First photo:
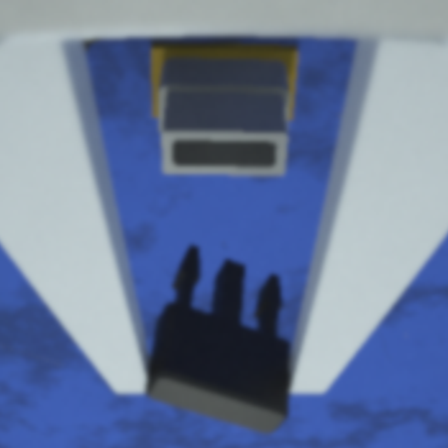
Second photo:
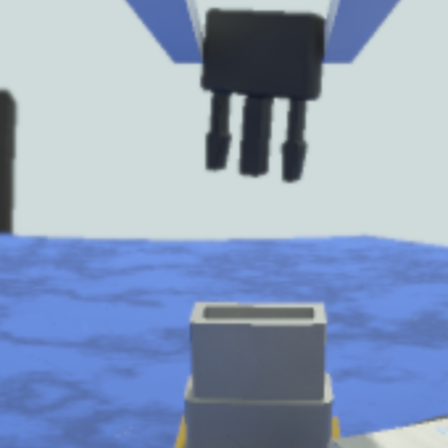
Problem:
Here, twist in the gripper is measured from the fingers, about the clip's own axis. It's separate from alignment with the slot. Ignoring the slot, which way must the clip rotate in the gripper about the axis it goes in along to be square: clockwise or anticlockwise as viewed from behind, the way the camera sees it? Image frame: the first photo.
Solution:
anticlockwise
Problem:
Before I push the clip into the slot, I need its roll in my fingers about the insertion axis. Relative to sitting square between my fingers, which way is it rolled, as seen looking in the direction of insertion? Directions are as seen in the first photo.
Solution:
Clockwise
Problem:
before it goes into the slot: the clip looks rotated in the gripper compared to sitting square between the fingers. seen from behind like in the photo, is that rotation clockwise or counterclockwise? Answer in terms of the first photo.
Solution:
clockwise
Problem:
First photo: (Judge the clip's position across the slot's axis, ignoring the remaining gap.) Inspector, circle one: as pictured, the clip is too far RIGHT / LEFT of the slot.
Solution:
Right
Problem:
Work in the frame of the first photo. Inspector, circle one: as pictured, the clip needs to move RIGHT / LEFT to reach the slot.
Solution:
Left
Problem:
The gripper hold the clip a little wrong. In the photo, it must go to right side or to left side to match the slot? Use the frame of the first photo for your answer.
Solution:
Left side
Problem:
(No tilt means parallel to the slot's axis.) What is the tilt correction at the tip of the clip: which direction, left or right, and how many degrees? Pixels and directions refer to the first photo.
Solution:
Left, 4°
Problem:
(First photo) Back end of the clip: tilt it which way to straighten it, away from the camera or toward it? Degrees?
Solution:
Toward the camera, 2°
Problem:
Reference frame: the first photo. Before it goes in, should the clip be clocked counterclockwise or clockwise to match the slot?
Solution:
counterclockwise
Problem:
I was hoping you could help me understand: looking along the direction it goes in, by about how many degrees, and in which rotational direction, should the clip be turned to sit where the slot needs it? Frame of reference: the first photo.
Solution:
22° counterclockwise
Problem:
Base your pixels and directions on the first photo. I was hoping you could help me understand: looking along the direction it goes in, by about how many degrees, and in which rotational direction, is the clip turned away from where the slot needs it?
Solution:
22° clockwise
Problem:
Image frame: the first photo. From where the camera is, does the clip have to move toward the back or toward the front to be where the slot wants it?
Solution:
front
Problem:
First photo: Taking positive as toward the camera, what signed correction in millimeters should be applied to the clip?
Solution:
+10.8 mm
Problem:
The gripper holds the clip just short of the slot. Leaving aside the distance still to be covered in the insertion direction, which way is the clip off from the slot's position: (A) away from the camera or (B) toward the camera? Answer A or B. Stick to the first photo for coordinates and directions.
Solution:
A
